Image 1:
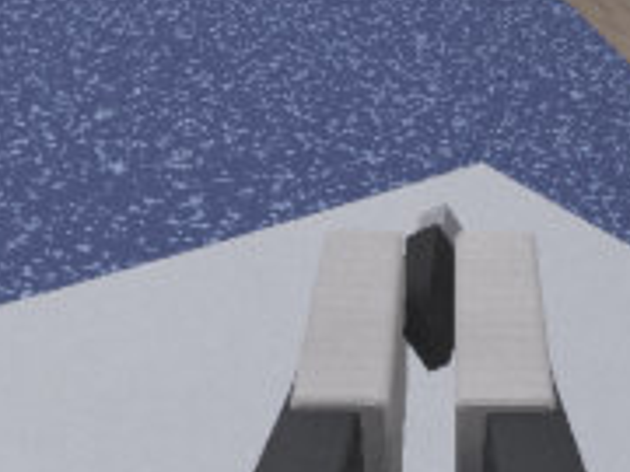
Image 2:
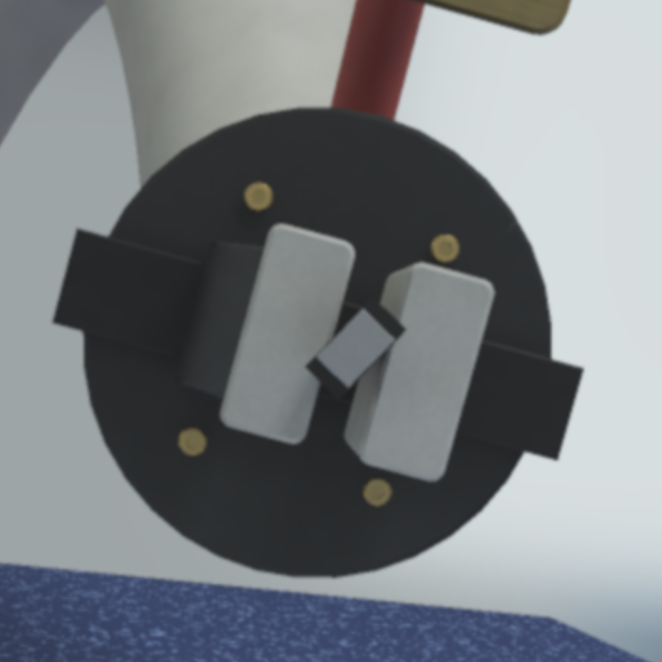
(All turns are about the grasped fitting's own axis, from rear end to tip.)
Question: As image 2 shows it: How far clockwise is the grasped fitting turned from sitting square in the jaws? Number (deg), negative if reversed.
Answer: 29
